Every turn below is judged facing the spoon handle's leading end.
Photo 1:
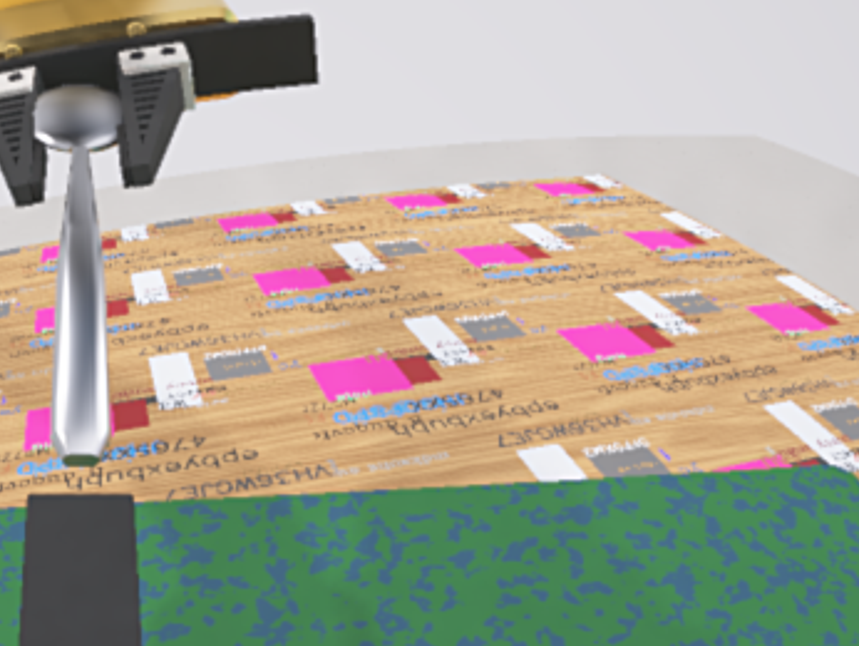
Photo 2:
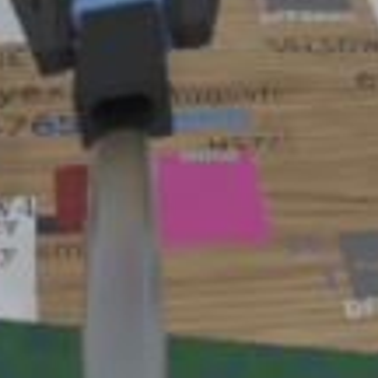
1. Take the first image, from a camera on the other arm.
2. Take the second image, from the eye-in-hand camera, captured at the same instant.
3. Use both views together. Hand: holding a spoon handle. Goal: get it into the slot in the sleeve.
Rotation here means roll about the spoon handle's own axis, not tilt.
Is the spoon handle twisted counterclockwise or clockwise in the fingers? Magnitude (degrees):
Clockwise, 11 deg
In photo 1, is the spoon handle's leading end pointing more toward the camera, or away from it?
Toward
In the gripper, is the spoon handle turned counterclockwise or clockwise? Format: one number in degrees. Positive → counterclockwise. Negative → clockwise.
-11
